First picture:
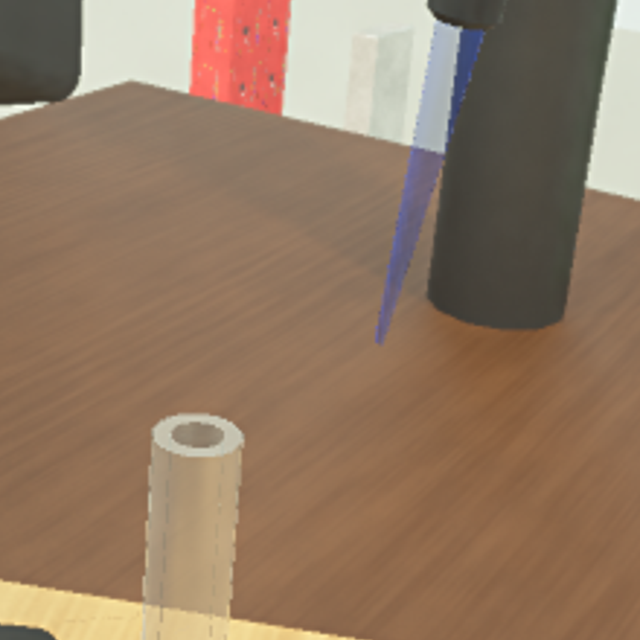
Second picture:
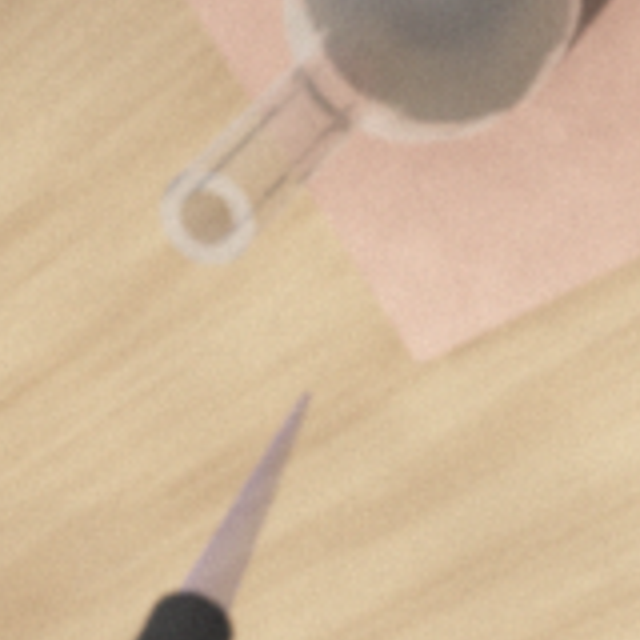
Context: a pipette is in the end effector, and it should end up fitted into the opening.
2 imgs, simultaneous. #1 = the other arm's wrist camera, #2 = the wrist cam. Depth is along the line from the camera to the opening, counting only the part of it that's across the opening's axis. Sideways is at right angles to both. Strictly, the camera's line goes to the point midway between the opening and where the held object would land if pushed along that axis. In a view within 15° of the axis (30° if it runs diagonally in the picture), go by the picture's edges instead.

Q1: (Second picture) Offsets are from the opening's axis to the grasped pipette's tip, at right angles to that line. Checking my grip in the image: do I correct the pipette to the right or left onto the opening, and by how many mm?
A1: Left, 19.3 mm
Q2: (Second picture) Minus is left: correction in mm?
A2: -19.3 mm
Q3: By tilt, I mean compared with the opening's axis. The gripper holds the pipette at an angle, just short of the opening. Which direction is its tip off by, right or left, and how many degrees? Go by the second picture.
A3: Left, 7 degrees
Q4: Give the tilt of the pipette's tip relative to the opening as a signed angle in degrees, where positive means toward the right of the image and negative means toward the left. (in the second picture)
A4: -7°
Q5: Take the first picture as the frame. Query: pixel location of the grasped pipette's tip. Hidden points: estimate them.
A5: (379, 342)
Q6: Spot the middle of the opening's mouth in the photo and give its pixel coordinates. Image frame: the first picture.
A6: (197, 434)
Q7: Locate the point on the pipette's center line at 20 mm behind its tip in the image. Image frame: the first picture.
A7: (422, 173)
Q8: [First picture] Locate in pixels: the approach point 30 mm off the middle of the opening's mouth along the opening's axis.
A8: (214, 180)
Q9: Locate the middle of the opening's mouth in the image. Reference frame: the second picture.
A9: (206, 217)
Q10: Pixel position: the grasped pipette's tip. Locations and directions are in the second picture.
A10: (307, 395)
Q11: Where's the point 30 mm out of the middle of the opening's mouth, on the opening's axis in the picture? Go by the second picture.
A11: (81, 344)
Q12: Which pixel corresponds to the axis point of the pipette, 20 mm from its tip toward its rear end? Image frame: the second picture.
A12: (249, 512)
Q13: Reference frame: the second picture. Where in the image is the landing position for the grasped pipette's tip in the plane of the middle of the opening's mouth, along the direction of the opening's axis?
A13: (350, 342)
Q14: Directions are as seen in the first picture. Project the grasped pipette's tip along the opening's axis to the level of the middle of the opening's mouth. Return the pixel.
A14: (368, 440)
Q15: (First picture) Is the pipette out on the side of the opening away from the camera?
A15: Yes
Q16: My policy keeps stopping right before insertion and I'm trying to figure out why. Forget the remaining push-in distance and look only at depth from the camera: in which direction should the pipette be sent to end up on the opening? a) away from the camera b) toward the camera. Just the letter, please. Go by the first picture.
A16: b
